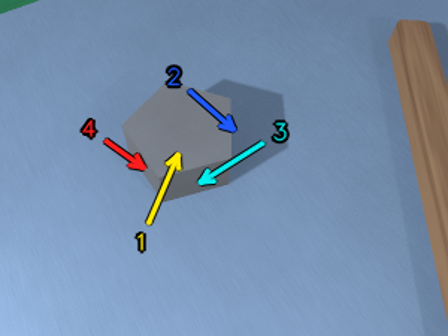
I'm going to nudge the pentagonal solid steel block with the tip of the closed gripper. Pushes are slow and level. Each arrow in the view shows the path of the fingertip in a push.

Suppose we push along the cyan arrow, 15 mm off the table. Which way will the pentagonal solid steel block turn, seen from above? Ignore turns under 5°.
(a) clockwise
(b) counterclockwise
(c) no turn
a
